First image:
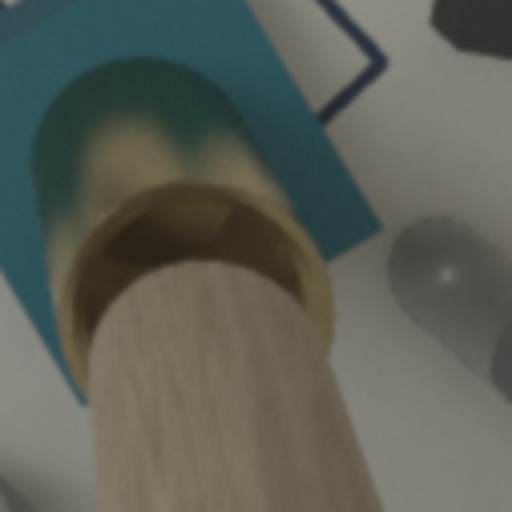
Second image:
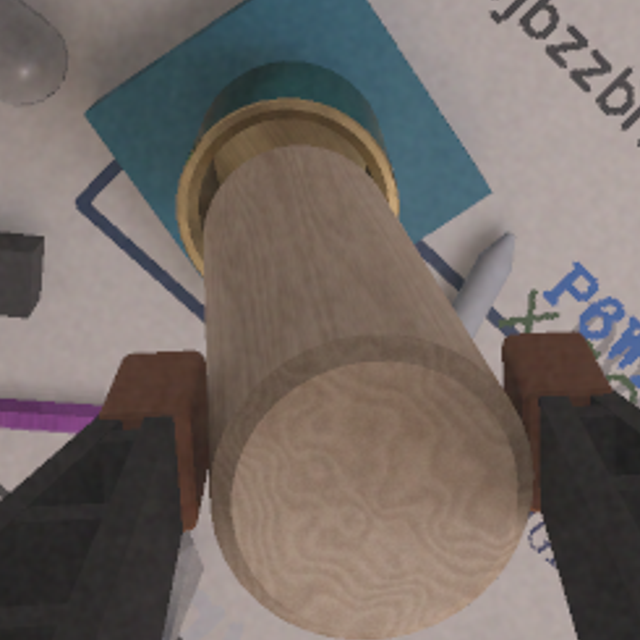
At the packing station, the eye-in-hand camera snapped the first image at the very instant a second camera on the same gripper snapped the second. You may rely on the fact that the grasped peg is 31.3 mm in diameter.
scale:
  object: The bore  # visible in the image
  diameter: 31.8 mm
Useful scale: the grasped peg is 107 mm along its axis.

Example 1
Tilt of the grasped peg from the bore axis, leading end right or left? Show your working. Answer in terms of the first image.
Leading end at [206, 371]
20 mm back along its center line: [227, 466]
If it were straight, that would be at [239, 465]
The difference has a component of 12.4 px left
At about 8.43 px/mm, that's 12.4 / 8.43 = 1.5 mm
Its back end leans asin(1.5 / 20) = 4° that way, so its leading end points right
Answer: Right

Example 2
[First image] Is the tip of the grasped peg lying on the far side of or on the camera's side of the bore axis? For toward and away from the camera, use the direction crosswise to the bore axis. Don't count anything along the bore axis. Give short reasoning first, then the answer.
The first image: leading end at [206, 371], bore at [197, 318]
The second image: leading end at [298, 236], bore at [288, 209]
Let g be the gap along the axis, d the offset away from the first image's camera, and s the offset to the right in the first image
s ≈ -1.3 mm
In the first image it looks 6.2 mm out along the axis: 0.48 g + 0.88 d = 6.2
In the second image it looks 4.4 mm out along the axis: 0.23 g - 0.88 d + 0.42 s = 4.4
Solving: g = 15.7 mm, d = -1.5 mm
Answer: Camera's side
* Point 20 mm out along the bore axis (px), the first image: [227, 398]
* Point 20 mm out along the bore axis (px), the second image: [286, 237]
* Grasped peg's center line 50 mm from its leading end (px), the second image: [324, 324]
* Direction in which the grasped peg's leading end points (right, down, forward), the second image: [-0.13, -0.22, 0.97]
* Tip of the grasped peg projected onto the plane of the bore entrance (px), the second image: [298, 214]
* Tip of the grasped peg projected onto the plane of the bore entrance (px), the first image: [185, 311]

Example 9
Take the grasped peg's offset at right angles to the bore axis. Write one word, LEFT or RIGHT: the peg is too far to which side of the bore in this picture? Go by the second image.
RIGHT

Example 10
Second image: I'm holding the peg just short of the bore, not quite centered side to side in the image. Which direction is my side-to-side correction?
Leftward.

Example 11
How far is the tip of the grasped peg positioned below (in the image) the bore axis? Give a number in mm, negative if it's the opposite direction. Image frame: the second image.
0.9

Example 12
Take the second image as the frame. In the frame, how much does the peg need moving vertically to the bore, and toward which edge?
0.9 mm, toward the top edge
